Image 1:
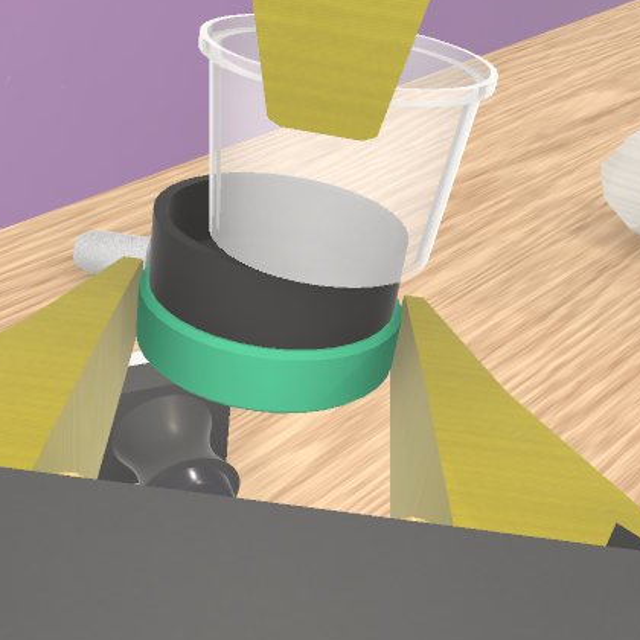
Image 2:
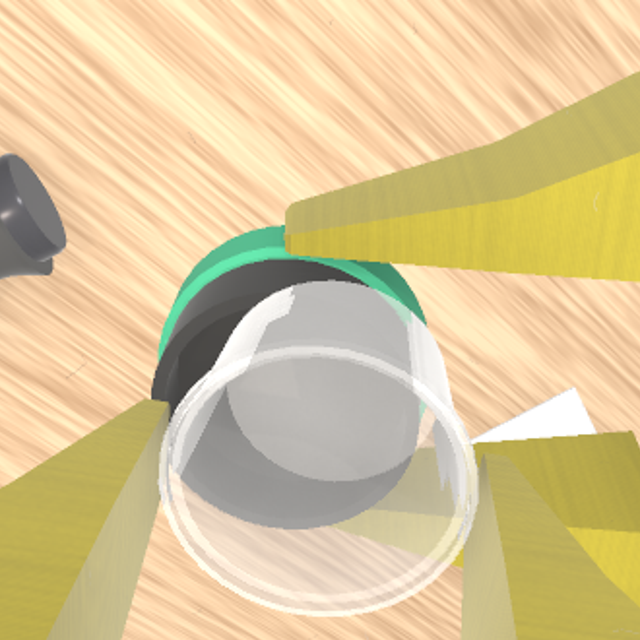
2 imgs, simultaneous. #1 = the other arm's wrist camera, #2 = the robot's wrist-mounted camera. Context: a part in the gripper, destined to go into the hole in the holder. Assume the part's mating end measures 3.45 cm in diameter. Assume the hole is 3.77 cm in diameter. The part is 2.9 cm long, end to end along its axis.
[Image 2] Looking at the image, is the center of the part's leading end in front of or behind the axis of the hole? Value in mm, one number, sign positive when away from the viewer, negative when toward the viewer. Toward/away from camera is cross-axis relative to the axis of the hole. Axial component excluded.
-7.3
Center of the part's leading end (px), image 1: (319, 237)
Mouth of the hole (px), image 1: (282, 217)
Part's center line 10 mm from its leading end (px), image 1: (328, 176)
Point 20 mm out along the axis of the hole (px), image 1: (298, 97)
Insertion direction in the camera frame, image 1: [-0.13, 0.87, 0.48]
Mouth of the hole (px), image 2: (285, 418)
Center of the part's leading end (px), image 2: (334, 387)
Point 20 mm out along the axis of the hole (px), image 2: (270, 488)
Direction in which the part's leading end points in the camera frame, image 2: [0.03, -0.59, 0.81]
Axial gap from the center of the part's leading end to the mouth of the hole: 0.6 mm
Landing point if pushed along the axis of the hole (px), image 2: (334, 385)
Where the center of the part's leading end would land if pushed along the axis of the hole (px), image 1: (318, 241)
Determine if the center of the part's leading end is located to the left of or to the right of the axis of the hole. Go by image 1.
Right
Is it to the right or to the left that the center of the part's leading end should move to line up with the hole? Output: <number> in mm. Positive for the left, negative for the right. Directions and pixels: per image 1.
6.3
